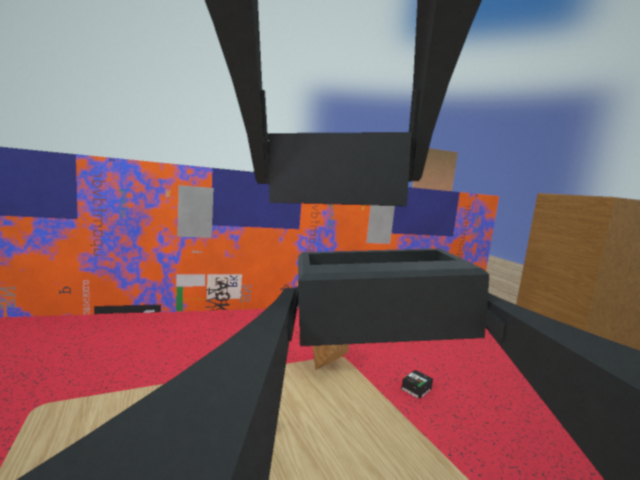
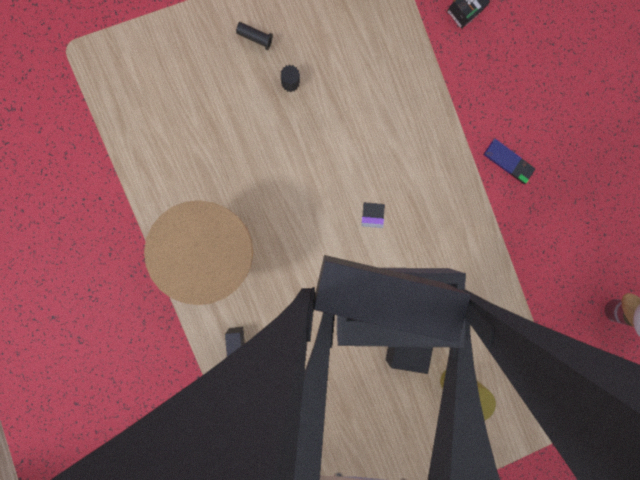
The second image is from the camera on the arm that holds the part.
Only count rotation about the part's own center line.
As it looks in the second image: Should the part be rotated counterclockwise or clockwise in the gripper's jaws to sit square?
counterclockwise
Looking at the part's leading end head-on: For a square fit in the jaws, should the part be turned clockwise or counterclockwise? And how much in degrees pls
clockwise, 13°
